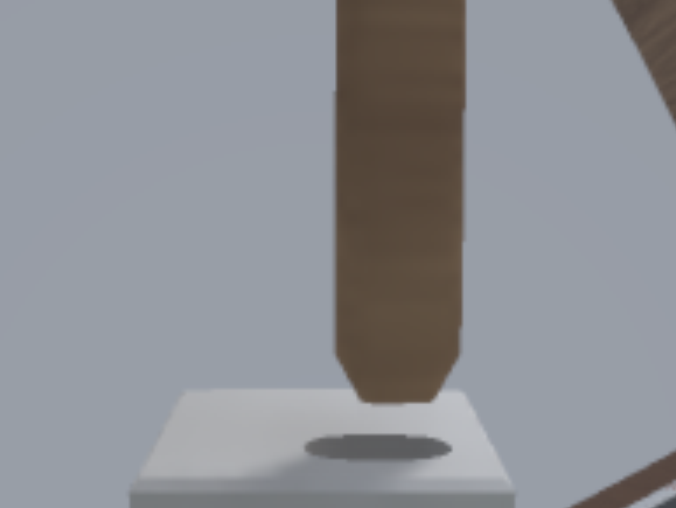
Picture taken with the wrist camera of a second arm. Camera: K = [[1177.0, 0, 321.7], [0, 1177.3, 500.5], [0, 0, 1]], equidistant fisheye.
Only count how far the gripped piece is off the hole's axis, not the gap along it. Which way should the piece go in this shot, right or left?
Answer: It should go left.

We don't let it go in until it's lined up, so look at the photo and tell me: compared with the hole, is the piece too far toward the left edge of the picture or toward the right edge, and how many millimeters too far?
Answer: Toward the right edge, 2 mm
